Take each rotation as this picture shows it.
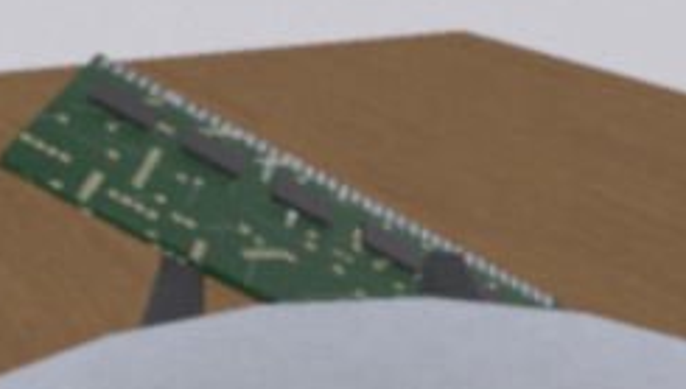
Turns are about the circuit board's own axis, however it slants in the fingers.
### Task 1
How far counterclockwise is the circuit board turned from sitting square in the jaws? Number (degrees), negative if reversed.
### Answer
-26
